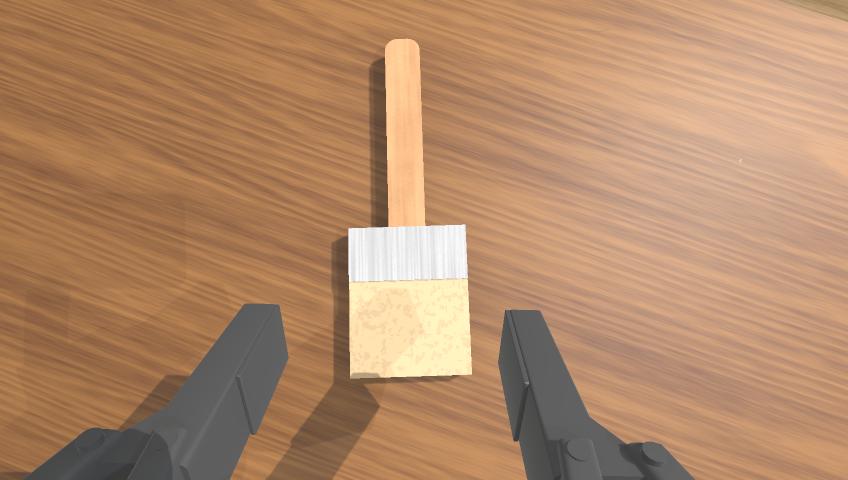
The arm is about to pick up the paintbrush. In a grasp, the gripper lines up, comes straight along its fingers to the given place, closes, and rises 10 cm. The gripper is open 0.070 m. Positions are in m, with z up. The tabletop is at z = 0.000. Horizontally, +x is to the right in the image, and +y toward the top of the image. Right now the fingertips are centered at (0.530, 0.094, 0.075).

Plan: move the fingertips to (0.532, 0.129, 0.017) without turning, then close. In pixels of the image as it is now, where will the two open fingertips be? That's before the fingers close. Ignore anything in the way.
(332, 246) and (479, 249)

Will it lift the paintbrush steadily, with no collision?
Yes.
